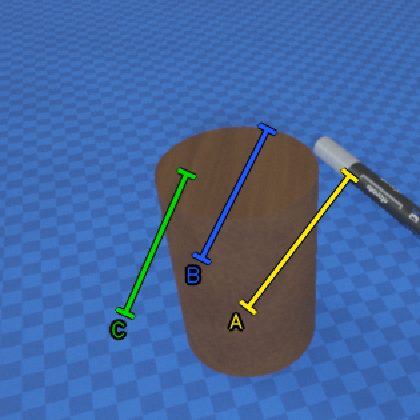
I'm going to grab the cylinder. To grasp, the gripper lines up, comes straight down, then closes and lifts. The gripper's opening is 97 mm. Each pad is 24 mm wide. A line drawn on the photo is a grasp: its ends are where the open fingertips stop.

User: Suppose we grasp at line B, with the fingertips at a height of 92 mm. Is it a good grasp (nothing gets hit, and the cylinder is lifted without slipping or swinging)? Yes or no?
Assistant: Yes
